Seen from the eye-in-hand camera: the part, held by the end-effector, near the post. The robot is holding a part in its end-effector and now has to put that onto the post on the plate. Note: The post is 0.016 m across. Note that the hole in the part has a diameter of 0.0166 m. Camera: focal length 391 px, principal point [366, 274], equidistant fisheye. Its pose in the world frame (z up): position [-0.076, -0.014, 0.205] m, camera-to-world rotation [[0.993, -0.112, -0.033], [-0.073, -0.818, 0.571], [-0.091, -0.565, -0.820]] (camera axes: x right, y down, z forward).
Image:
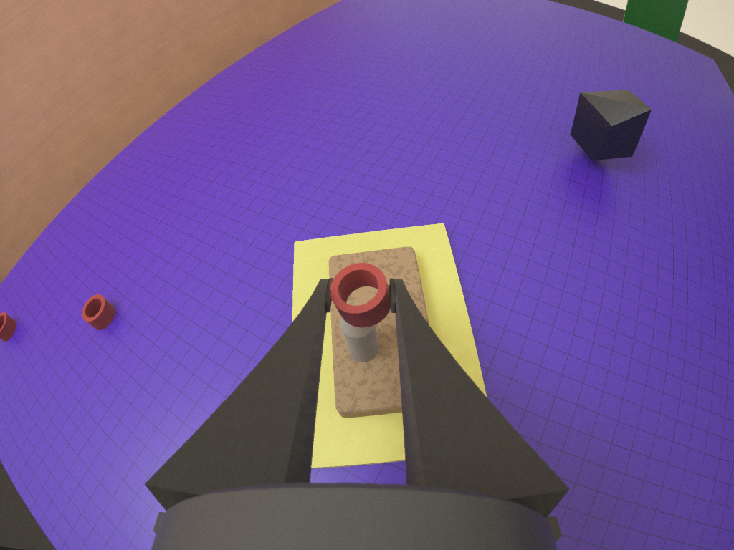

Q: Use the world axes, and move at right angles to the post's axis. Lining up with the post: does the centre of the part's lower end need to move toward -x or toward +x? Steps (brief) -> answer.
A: Move to the right ≈ -5.1 mm, along [0.99, 0.12, 0.00]
Move further from the camera ≈ -0.7 mm, along [-0.12, 0.99, 0.00]
x: -5.1 × 0.99 + -0.7 × -0.12 = -5.0 mm
=> -x

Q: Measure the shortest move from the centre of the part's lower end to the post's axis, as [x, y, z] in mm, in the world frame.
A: [-5.0, -1.3, 0.0]

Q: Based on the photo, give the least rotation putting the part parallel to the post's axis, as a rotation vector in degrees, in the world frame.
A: [-2, 6, 0]

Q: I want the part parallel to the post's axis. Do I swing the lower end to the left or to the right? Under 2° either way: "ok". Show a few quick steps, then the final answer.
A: Lower end at [365, 303]
10 mm back along its center line: [360, 291]
If it were straight, that would be at [362, 290]
The difference has a component of 2.8 px to the left
At about 2.45 px/mm, that's 2.8 / 2.45 = 1.1 mm
Its tail end leans asin(1.1 / 10) = 6° that way, so its lower end points to the right
=> Left

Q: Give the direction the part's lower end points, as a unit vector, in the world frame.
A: [0.11, 0.03, -0.99]

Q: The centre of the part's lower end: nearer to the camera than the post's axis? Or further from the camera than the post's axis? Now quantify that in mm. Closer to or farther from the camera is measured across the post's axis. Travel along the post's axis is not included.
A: Further, 0.7 mm

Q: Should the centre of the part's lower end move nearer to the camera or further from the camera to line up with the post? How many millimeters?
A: Nearer, 0.7 mm
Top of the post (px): [357, 322]
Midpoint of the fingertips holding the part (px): [361, 282]
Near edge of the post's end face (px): [360, 337]
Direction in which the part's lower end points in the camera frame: [0.20, 0.52, 0.83]
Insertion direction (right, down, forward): [0.09, 0.56, 0.82]
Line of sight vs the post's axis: 28°

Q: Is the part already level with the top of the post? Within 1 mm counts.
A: No
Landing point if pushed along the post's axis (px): [367, 318]
